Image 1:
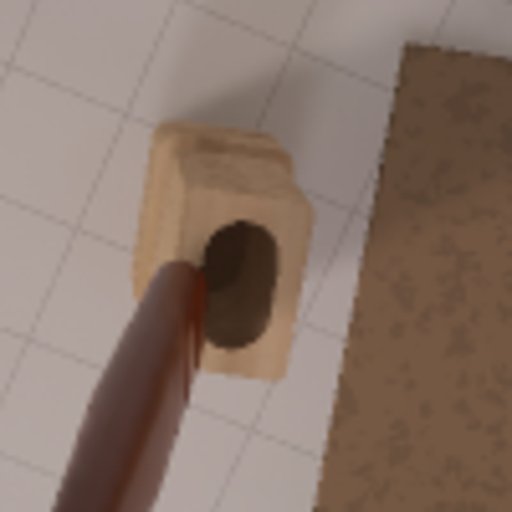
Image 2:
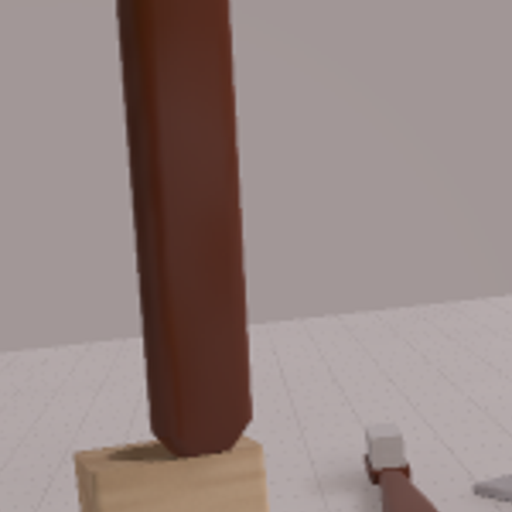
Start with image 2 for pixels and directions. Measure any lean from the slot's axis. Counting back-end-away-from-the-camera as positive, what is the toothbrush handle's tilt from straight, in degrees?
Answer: -9 degrees
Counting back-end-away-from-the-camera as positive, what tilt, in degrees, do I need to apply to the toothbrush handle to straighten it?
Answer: 9 degrees
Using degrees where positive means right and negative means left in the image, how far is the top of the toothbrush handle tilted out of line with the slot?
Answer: 2°
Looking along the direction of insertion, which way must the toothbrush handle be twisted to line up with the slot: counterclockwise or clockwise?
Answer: clockwise
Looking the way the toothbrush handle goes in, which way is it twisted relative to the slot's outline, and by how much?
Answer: Counterclockwise, 8°
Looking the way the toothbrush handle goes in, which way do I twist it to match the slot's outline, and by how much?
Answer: Clockwise, 8°
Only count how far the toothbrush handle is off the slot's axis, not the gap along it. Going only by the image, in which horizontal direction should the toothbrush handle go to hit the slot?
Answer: Leftward
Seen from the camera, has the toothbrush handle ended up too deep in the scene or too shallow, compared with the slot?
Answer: Too shallow
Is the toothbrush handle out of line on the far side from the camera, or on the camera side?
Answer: On the camera side, 6 mm.
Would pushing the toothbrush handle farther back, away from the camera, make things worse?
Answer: No
